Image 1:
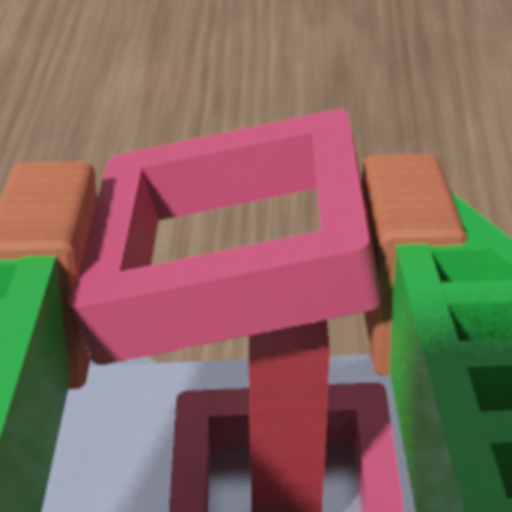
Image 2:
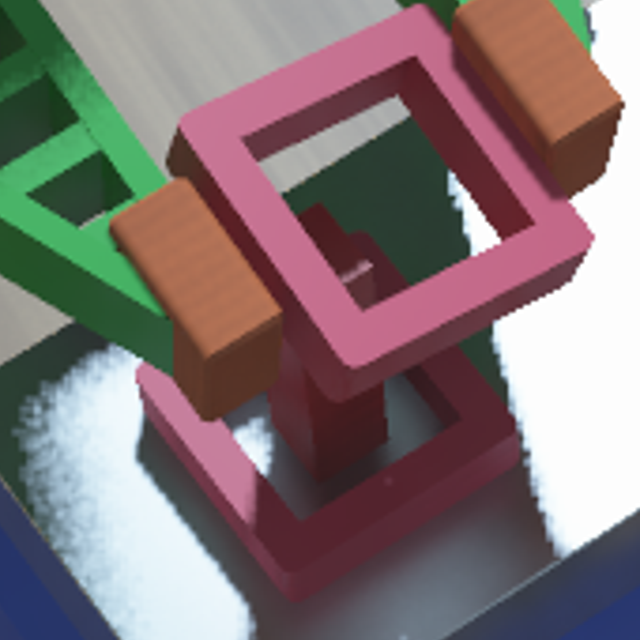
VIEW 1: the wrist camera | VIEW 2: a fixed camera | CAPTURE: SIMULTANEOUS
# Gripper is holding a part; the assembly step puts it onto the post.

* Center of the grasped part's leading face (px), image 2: (371, 220)
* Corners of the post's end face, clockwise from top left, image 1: (247, 292), (324, 289), (330, 349), (248, 352)
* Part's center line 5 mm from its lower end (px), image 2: (384, 191)
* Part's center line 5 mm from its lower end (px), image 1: (227, 210)
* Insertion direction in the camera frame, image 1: [-0.05, 0.82, 0.57]
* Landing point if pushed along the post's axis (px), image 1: (241, 297)
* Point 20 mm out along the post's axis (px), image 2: (292, 132)
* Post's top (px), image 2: (307, 257)
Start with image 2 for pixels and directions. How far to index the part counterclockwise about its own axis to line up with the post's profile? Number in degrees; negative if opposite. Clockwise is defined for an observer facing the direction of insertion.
0
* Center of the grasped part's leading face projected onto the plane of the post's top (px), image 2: (374, 257)
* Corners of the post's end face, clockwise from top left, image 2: (243, 247), (320, 201), (372, 266), (295, 313)
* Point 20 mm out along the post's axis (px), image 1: (290, 160)
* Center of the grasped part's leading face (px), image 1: (240, 253)
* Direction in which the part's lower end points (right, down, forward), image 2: [-0.29, 0.37, 0.88]
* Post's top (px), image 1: (287, 320)
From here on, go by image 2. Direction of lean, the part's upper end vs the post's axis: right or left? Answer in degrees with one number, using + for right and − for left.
15
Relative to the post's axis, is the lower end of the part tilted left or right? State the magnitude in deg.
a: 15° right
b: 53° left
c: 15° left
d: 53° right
c
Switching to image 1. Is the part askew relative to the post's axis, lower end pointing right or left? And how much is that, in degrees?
13° right
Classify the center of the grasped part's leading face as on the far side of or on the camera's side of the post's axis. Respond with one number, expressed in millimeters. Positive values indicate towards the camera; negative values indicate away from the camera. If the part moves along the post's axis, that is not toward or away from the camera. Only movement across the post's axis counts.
-3.2
